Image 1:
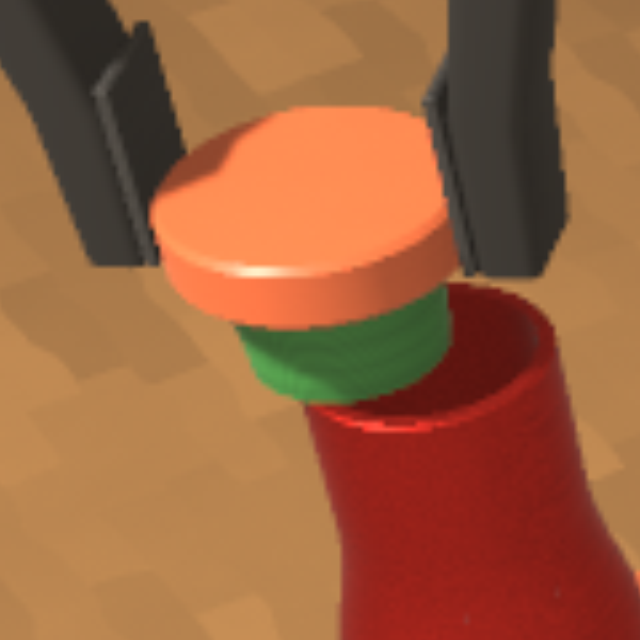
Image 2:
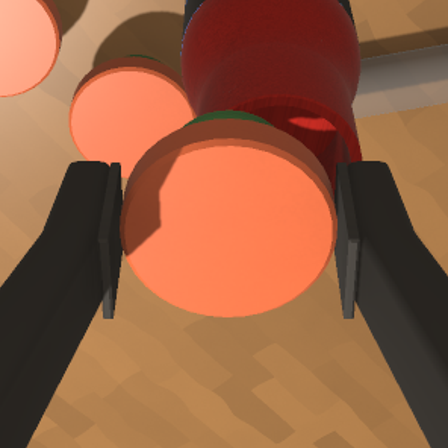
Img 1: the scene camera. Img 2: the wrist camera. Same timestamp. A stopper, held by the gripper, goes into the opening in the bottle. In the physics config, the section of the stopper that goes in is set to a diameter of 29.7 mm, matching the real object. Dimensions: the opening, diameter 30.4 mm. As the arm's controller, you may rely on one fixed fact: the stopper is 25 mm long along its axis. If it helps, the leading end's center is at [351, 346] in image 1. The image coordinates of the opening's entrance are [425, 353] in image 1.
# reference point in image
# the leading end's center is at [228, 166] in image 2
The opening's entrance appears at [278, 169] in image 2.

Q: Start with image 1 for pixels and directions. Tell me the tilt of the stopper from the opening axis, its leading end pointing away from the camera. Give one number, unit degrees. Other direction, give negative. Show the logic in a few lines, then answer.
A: If it were straight, the stopper would be seen about 59° from end-on
It's seen about 59° from end-on
Its tail end leans 59 - 59 = 0°
=> 0
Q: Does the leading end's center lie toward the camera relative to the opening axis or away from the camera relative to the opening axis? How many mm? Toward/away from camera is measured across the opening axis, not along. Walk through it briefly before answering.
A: Image 1: leading end at [351, 346], opening at [425, 353]
Image 2: leading end at [228, 166], opening at [278, 169]
Let g be the gap along the axis, d the offset away from image 1's camera, and s the offset to the right in image 1
s ≈ -9.4 mm
In image 1 it looks 2.7 mm out along the axis: 0.85 g + 0.52 d = 2.7
In image 2 it looks -1.3 mm out along the axis: 0.53 g - 0.8 d - 0.27 s = -1.3
Solving: g = 0.2 mm, d = 4.9 mm
=> Away, 4.9 mm
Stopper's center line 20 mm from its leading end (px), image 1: [317, 215]
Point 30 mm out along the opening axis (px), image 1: [375, 153]
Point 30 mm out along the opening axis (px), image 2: [284, 254]
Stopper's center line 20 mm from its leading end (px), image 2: [228, 221]
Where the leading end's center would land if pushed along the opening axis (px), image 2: [228, 166]
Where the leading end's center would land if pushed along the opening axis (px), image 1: [351, 347]
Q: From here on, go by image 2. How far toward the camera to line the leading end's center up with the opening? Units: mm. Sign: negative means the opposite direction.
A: -1.2
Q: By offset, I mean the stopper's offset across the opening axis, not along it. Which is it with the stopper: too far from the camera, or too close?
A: Too close to the camera, 1.2 mm.
